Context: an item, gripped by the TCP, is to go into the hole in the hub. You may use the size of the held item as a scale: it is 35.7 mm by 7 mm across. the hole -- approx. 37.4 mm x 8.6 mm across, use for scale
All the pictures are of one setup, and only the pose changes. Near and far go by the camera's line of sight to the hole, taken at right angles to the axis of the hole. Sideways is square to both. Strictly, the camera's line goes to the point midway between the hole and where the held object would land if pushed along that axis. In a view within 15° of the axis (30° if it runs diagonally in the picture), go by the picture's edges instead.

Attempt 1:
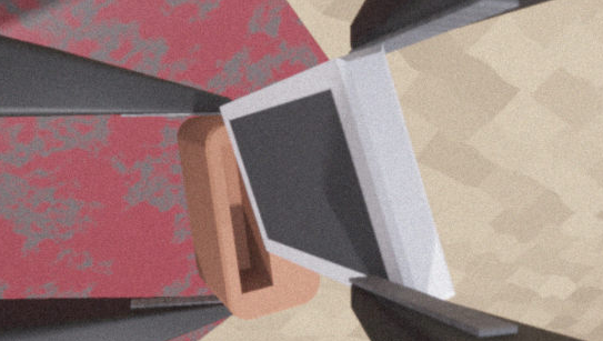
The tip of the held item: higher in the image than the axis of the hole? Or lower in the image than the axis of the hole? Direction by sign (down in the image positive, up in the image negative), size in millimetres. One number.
-10
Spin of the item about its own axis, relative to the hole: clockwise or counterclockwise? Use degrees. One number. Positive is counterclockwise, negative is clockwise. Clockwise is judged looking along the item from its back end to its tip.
9
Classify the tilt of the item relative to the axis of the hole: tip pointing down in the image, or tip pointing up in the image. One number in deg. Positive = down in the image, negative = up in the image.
5

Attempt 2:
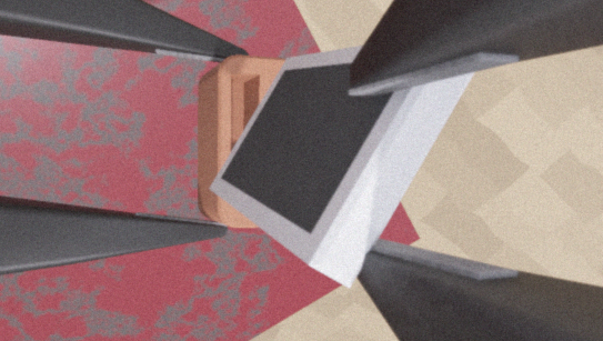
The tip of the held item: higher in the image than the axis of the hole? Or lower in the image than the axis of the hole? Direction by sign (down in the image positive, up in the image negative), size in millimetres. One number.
-1
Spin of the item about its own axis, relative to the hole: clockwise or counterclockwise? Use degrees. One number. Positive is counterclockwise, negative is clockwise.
-30
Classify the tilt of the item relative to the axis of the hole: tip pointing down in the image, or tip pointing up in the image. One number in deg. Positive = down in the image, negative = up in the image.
-7
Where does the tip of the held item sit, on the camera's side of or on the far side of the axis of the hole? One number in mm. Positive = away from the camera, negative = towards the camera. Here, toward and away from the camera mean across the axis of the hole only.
-5

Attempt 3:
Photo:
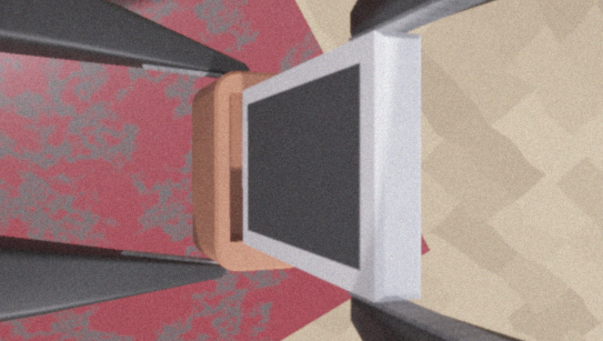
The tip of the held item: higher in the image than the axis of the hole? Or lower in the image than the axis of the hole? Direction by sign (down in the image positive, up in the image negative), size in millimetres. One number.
0
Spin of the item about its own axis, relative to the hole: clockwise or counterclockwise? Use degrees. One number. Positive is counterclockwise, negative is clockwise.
0
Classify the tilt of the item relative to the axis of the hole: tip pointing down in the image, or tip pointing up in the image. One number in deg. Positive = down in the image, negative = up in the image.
0
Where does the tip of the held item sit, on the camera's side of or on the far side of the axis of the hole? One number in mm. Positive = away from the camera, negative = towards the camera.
0

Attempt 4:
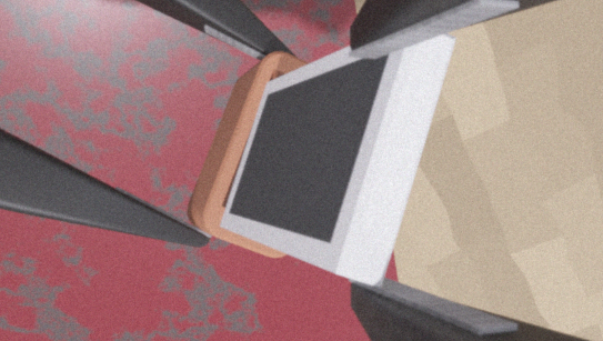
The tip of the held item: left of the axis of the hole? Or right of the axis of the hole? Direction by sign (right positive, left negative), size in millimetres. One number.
-4
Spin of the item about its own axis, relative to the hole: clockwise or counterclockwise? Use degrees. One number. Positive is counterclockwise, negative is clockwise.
3
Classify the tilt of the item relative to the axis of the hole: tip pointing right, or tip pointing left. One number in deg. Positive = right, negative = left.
-2
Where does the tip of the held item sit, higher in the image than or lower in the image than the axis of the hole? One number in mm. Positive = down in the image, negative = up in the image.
4

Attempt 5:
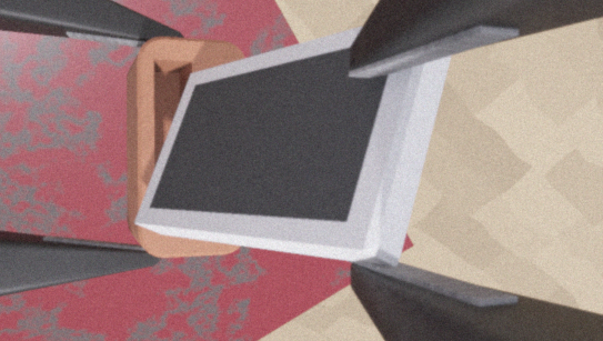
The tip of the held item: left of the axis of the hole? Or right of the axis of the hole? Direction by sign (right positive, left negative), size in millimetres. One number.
0
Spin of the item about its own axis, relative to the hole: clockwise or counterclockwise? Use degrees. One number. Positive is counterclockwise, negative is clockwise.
-23
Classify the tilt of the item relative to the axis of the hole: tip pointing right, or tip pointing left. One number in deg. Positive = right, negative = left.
-21
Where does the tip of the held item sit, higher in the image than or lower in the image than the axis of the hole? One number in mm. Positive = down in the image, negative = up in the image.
2

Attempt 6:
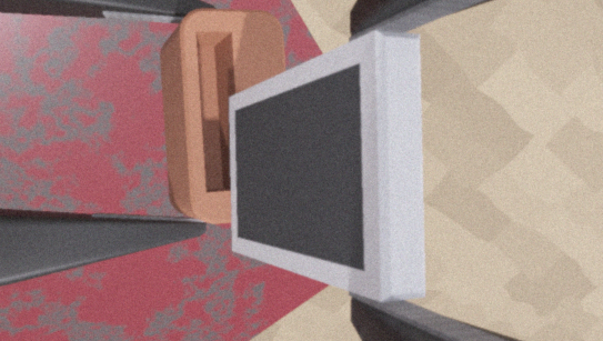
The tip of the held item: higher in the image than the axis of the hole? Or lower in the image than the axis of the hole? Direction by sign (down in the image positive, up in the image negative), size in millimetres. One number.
15
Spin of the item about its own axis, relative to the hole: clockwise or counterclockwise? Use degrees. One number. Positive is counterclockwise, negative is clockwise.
-3
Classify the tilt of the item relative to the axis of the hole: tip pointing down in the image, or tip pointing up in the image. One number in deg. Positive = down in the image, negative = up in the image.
1
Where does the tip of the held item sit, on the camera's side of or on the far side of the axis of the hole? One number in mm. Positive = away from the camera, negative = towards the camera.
3

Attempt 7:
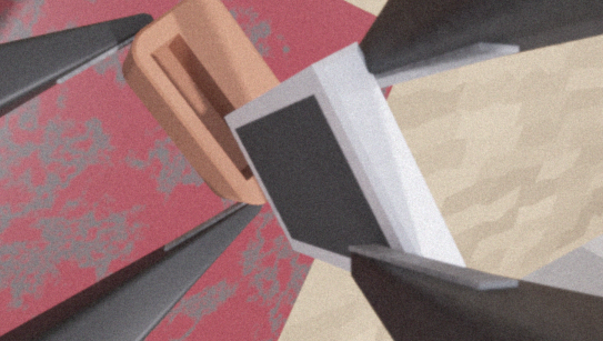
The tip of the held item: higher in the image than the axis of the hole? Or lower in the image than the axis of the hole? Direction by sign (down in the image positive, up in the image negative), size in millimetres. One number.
18
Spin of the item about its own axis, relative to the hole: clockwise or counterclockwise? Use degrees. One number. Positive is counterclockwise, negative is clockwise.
-11
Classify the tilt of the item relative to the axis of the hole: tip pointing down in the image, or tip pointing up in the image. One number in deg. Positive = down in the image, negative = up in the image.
2
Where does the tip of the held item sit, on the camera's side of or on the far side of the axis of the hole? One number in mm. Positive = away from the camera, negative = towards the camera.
11

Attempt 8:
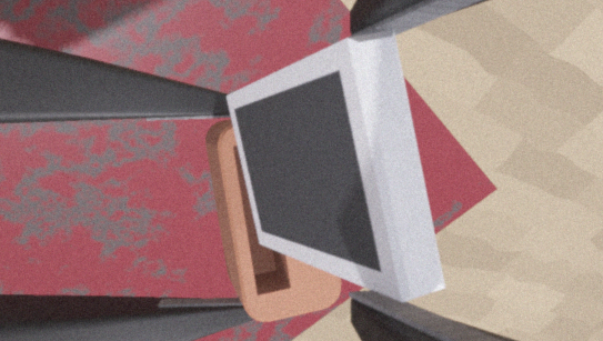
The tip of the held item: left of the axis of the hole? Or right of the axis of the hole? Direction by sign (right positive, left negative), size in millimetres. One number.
-2
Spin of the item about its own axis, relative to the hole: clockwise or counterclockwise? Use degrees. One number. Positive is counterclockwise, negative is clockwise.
3
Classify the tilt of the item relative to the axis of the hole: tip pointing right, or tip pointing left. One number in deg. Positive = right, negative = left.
-6
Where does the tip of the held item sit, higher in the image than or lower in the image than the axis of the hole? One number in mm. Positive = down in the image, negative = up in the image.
-13
